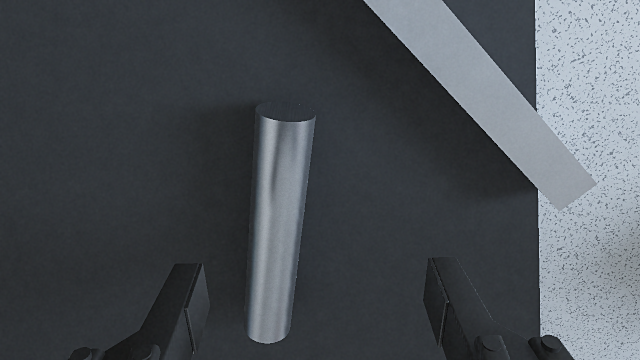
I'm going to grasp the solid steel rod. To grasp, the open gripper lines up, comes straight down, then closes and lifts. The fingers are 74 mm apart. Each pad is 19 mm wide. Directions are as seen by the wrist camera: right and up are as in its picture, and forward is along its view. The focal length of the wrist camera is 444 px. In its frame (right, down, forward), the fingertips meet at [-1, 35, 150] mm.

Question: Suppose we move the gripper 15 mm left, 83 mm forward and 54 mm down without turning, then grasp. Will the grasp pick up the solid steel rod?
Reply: No.

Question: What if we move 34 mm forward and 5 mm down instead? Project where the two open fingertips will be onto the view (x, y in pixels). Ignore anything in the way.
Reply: [227, 276] and [405, 272]

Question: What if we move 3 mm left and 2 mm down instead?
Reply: [197, 289] and [416, 284]

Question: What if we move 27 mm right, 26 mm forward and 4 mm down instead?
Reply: [292, 279] and [478, 274]

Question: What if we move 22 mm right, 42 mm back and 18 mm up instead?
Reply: [252, 253] and [553, 246]

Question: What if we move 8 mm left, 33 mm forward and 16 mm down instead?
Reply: [208, 306] and [387, 301]

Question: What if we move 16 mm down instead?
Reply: [206, 332] and [425, 326]

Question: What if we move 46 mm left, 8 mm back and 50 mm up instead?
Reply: [54, 134] and [286, 129]
